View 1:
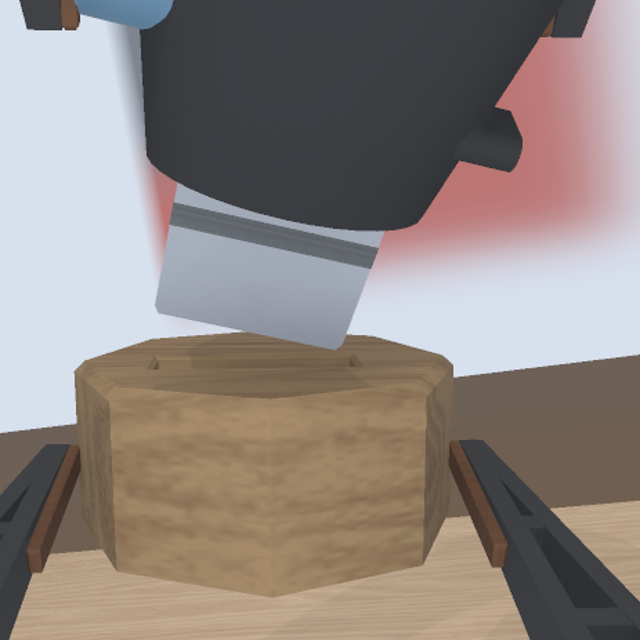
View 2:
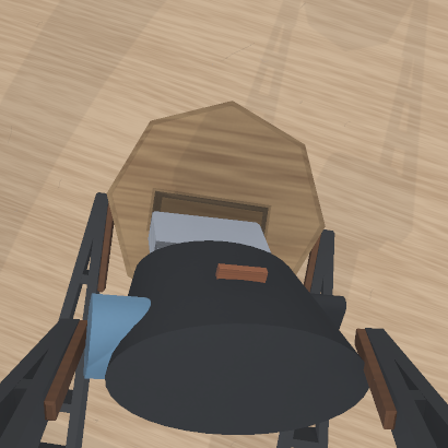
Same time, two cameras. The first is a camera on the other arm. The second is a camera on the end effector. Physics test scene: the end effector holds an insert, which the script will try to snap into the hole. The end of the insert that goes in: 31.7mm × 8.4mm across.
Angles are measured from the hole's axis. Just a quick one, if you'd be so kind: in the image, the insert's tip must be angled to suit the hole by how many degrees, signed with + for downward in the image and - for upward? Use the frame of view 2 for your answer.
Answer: +31°
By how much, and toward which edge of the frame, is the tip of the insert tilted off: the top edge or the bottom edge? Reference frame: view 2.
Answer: 31° toward the top edge
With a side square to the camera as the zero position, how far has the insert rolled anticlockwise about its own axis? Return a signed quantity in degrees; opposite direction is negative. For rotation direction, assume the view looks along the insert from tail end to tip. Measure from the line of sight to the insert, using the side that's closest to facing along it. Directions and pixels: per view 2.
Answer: -24
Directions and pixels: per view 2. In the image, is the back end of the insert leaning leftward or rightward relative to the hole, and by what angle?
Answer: Rightward, 9°
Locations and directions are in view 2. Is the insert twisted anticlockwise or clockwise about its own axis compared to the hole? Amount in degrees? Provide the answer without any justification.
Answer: 1° clockwise
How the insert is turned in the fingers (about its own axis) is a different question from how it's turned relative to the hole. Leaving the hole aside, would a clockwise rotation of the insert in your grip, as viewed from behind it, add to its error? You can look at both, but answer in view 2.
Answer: Yes
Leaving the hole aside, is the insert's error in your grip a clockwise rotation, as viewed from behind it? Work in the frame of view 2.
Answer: Yes
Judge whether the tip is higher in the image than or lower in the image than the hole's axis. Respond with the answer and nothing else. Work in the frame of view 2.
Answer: lower
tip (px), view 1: (249, 317)
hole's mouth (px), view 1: (254, 360)
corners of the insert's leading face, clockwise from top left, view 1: (164, 285), (334, 321), (335, 350), (158, 313)
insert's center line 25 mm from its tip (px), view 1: (284, 190)
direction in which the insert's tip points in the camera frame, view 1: [-0.22, 0.75, 0.62]
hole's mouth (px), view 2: (209, 218)
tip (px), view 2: (203, 228)
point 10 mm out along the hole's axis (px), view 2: (208, 216)
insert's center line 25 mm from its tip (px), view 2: (215, 275)
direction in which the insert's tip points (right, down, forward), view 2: [-0.17, -0.52, 0.84]
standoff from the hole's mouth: 8 mm
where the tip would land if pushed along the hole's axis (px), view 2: (204, 229)
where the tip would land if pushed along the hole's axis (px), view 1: (249, 364)
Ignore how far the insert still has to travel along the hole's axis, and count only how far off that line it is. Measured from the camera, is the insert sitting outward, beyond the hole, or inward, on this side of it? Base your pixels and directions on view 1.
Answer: Inward
